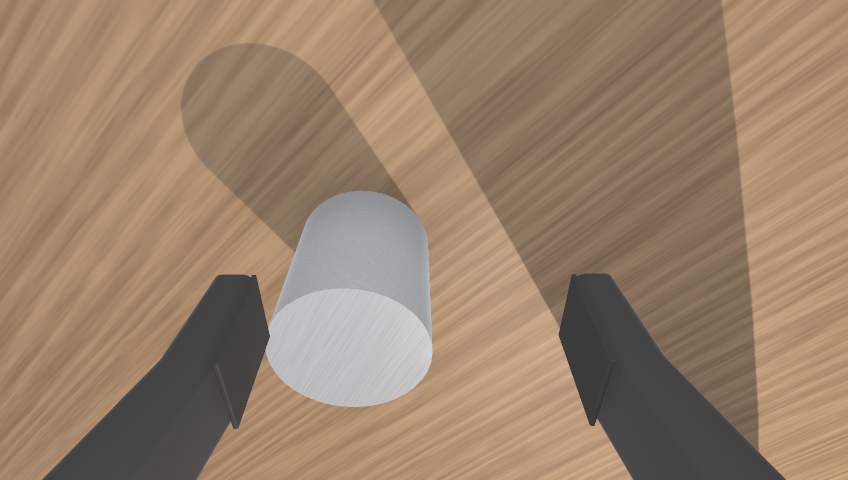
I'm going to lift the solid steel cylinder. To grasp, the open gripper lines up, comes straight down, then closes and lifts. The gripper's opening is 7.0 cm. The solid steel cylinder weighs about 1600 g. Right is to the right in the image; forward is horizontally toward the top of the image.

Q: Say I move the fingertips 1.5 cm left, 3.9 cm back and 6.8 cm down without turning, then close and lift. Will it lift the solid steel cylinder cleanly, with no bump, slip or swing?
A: No.

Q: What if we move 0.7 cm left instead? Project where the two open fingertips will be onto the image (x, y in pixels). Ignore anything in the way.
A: [235, 307] and [536, 305]

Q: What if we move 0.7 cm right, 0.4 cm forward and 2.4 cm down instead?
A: [311, 236] and [570, 236]

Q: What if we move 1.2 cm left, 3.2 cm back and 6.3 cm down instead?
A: [290, 261] and [476, 261]

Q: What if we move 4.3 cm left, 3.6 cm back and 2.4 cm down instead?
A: [167, 344] and [391, 343]
